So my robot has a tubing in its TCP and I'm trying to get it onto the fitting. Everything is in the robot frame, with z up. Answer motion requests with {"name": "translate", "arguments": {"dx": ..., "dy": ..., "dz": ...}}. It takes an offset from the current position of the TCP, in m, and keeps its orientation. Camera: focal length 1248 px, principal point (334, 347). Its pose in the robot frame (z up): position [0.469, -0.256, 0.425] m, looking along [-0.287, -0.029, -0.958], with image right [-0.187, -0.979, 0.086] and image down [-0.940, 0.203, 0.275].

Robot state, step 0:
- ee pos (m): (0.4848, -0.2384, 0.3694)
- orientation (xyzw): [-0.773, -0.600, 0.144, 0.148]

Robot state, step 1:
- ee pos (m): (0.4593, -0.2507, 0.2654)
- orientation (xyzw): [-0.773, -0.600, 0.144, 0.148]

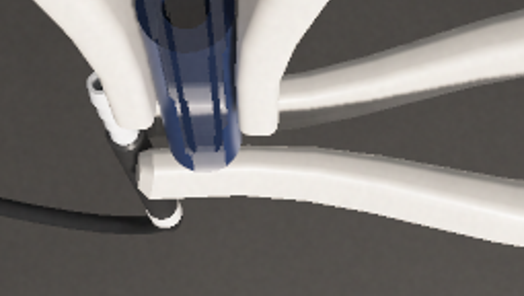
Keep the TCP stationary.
{"name": "translate", "arguments": {"dx": 0.0000, "dy": 0.0000, "dz": 0.0000}}

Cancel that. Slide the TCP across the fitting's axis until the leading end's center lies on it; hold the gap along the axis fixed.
{"name": "translate", "arguments": {"dx": 0.0127, "dy": 0.0138, "dz": -0.0061}}

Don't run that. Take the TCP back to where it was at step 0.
{"name": "translate", "arguments": {"dx": 0.0255, "dy": 0.0123, "dz": 0.1040}}
